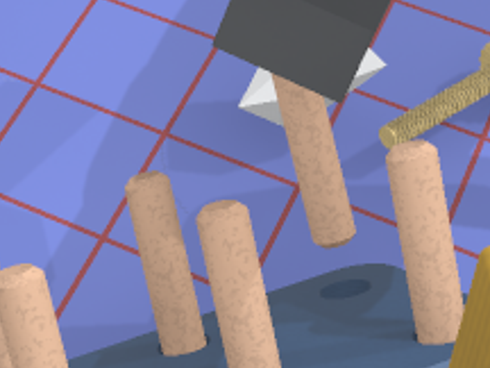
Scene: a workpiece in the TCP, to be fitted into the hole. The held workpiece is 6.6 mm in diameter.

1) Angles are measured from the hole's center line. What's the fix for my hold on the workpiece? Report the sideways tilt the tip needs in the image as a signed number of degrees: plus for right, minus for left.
-3°
